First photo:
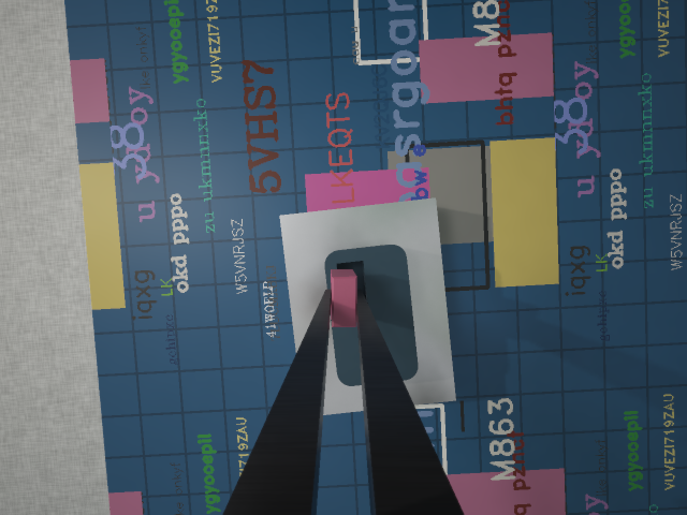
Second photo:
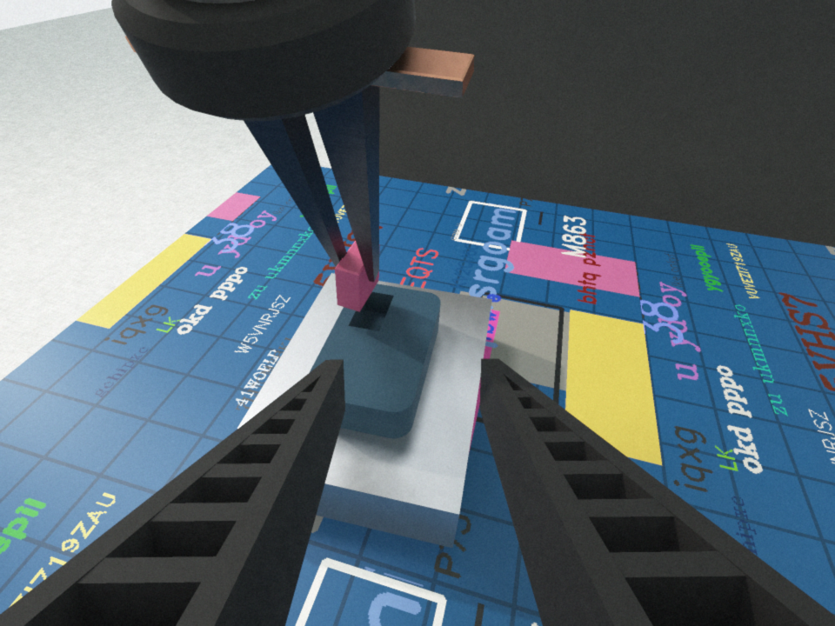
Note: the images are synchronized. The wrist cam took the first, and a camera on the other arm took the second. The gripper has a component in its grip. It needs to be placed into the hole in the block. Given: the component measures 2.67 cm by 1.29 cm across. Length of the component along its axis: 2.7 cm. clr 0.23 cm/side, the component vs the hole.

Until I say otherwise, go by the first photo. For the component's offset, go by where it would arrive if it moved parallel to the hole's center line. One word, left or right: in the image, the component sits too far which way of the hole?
left

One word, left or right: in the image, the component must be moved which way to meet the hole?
right

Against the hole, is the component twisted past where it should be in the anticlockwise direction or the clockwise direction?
clockwise

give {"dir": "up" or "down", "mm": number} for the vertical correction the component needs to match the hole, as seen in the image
{"dir": "up", "mm": 1}

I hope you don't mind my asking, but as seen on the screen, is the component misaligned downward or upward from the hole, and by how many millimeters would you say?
Downward, 1 mm

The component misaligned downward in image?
Yes

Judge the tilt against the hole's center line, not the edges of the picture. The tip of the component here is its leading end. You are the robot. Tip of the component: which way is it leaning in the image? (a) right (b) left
b

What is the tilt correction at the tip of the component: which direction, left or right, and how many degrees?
Right, 4°

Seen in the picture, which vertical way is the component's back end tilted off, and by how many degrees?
Down, 4°
